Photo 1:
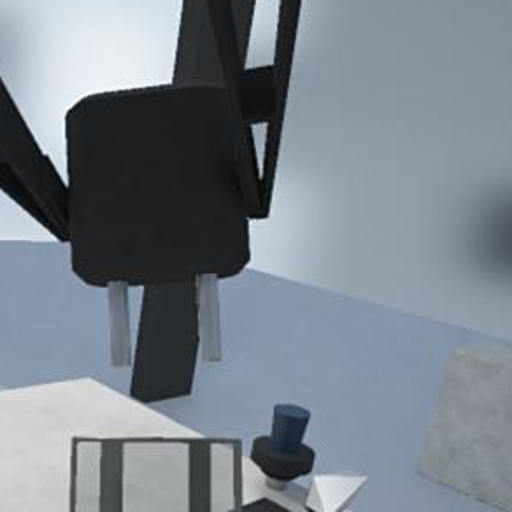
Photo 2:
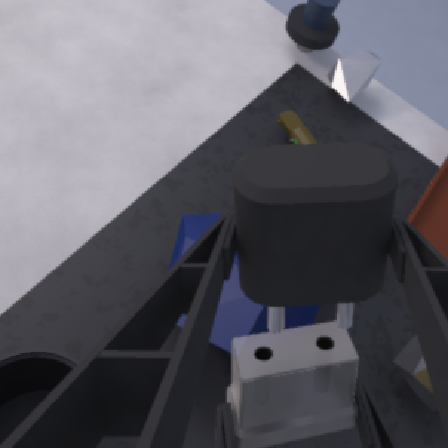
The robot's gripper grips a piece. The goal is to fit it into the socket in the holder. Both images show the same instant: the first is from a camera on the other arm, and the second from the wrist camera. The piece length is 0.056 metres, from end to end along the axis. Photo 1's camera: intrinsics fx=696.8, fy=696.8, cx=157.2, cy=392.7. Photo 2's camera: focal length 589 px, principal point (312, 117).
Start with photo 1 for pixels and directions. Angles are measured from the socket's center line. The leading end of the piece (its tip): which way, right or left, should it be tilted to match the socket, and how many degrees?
Left, 4°
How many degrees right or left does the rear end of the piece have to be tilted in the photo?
4° right.
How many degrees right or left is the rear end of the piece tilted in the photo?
4° left.
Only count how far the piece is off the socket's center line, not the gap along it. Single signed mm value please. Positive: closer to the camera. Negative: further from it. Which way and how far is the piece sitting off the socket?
7.2
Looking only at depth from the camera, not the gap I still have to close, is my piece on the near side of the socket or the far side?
It's on the near side.
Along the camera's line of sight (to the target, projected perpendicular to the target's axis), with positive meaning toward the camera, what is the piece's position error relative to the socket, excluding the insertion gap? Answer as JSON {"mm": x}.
{"mm": 7.2}
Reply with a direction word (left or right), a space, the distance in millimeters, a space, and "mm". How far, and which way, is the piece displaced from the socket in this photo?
right 2.0 mm
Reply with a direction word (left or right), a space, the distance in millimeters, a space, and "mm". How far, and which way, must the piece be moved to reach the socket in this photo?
left 2.0 mm
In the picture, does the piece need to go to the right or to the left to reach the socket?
It needs to go to the left.
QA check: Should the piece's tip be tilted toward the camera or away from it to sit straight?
The tip should be tilted 7° toward the camera.
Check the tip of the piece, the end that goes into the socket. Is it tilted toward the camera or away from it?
Away from it
